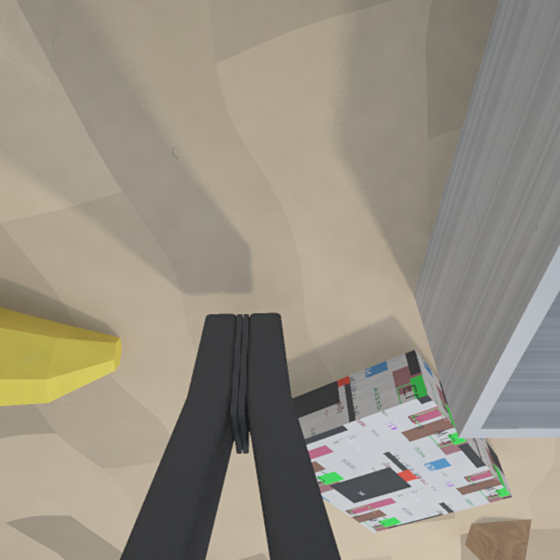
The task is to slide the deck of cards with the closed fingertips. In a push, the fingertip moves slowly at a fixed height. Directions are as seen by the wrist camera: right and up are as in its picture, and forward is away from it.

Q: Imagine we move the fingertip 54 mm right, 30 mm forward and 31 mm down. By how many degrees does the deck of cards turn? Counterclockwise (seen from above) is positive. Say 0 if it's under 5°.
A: -18

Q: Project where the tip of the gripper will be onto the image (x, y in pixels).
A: (405, 414)
